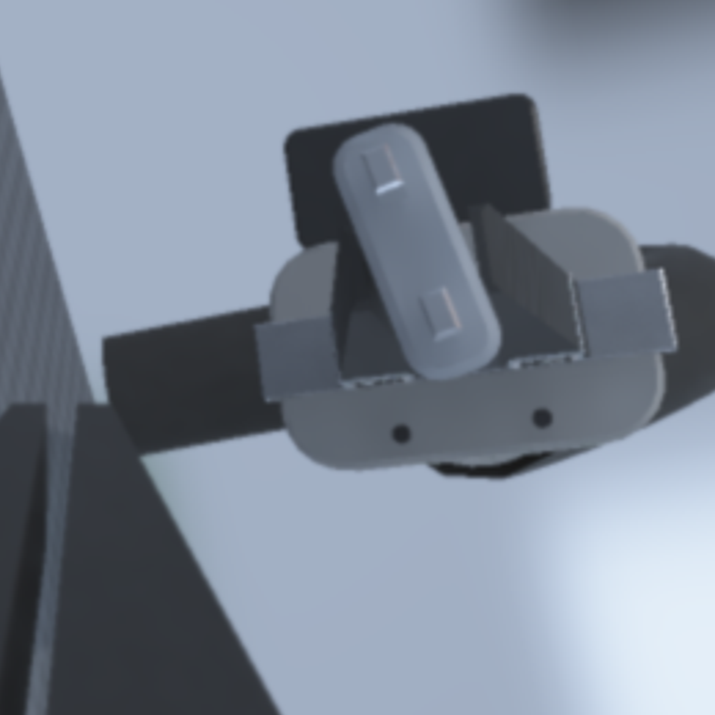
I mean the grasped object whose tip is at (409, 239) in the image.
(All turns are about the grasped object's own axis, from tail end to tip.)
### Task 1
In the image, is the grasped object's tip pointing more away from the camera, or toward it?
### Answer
toward
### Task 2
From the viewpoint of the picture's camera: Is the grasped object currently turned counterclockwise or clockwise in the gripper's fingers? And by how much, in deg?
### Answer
counterclockwise, 13 degrees
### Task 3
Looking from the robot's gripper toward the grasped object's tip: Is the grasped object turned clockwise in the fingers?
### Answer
yes
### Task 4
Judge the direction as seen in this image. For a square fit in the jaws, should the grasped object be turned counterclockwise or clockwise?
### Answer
clockwise
